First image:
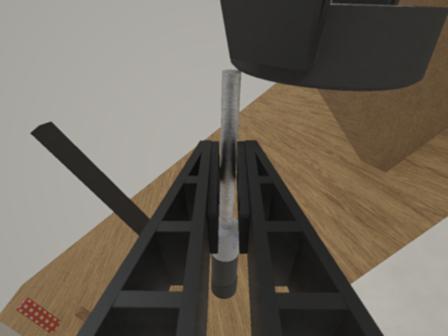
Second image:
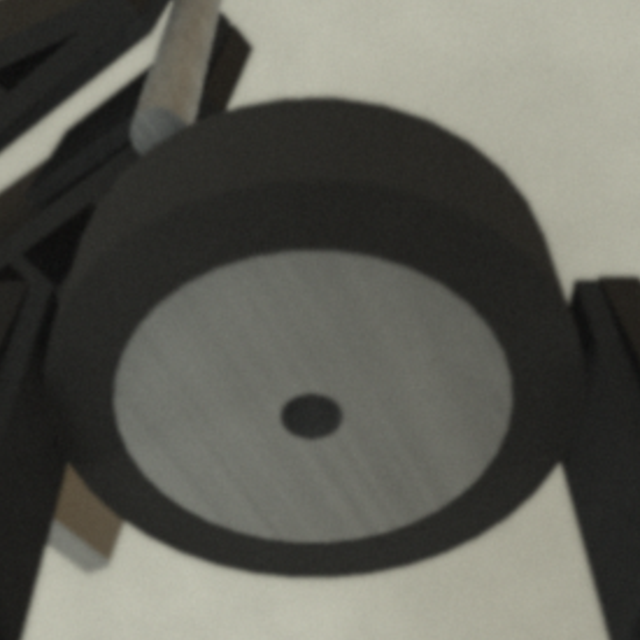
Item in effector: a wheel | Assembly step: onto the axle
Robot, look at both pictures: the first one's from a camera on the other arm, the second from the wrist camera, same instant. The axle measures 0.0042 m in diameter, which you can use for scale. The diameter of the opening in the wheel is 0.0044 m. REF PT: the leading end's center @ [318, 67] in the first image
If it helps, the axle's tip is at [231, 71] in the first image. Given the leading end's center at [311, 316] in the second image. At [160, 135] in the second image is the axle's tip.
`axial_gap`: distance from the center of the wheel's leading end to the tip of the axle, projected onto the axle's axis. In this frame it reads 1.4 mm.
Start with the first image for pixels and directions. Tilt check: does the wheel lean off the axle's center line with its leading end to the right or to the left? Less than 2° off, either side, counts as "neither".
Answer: neither
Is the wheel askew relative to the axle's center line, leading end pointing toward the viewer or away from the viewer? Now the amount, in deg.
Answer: toward, 1°
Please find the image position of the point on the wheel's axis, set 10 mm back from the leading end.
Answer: [329, 13]
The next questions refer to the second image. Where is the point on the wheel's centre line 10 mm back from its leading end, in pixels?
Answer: [311, 401]
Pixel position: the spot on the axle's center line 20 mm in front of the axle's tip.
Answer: [112, 307]
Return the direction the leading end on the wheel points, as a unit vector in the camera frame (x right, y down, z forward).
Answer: [0.03, -0.67, 0.74]
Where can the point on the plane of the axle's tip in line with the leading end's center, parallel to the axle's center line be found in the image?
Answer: [311, 305]
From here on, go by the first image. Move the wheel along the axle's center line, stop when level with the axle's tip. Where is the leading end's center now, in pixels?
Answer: [317, 74]
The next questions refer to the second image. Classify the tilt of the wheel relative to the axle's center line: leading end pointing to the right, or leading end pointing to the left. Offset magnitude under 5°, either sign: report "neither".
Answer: neither
